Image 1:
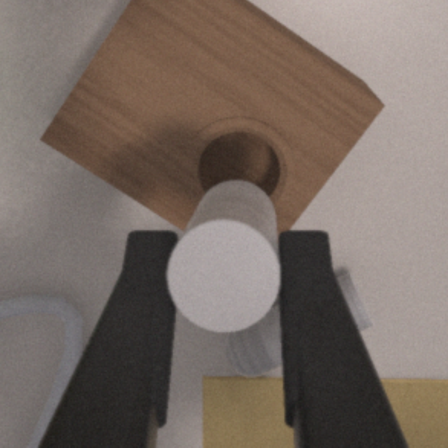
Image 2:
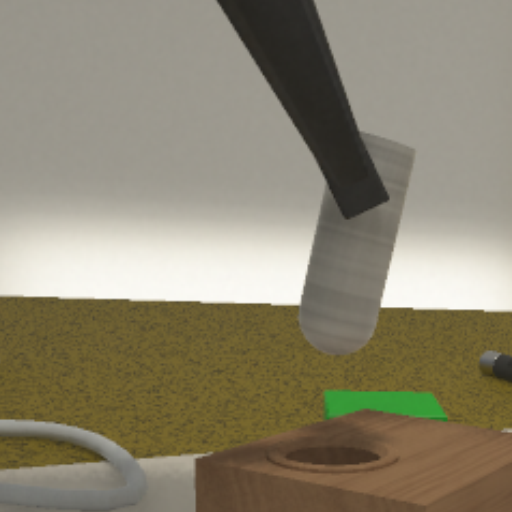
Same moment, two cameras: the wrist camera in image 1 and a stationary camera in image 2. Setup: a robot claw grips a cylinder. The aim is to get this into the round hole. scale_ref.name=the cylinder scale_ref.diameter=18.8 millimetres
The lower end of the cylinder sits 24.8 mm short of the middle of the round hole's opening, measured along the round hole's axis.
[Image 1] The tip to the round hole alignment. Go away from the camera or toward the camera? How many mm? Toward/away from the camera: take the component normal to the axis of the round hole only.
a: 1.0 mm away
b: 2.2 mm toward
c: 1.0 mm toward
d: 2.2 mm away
c

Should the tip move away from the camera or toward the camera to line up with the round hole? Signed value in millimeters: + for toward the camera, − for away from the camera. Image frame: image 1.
1.0

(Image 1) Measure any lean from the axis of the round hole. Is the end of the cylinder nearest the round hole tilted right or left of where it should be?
right

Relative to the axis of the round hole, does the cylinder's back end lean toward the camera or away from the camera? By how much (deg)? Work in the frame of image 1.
11.9° toward

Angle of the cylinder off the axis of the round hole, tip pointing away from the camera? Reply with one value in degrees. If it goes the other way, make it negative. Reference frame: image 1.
11.9
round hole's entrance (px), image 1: [238, 173]
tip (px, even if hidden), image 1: [237, 212]
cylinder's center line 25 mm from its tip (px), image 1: [232, 236]
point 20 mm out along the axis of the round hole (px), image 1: [237, 200]
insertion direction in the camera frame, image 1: [0.01, -0.21, 0.98]
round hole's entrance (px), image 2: [333, 450]
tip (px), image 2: [329, 353]
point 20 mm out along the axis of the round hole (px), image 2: [333, 372]
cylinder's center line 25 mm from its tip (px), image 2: [352, 252]
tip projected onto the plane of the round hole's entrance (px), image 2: [329, 450]
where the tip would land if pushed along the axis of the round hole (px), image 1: [239, 176]

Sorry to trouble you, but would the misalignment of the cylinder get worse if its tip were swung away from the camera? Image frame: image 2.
No

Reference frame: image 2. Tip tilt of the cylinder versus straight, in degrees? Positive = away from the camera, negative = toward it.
-1.6°
